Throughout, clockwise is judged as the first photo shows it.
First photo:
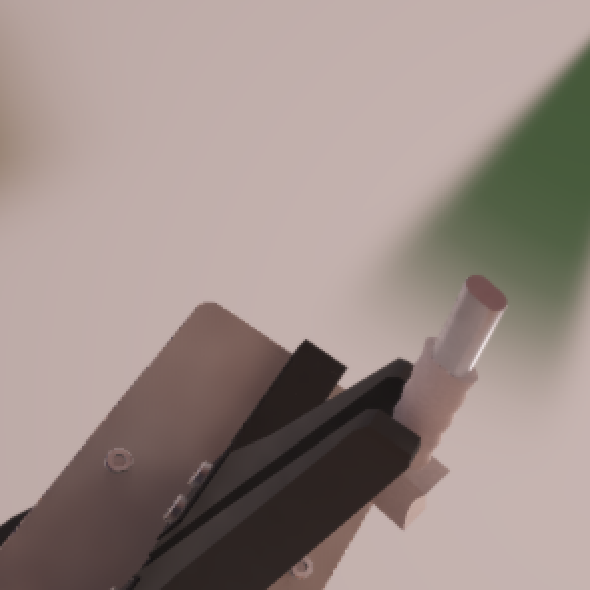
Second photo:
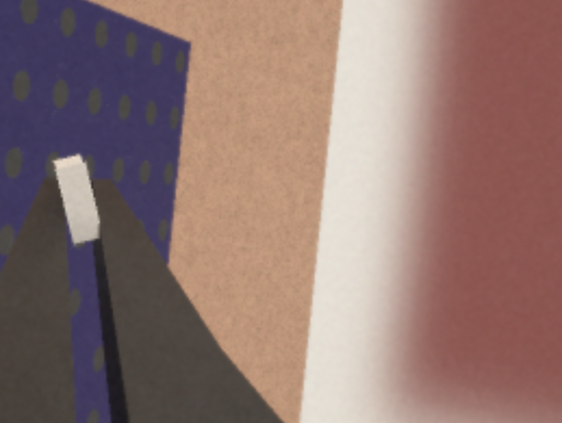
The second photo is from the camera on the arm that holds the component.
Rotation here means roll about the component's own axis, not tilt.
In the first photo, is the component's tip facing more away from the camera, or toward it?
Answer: toward
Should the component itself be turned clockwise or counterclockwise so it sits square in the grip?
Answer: counterclockwise
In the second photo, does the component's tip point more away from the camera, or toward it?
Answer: away
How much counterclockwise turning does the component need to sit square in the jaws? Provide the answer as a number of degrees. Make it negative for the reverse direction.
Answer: 16
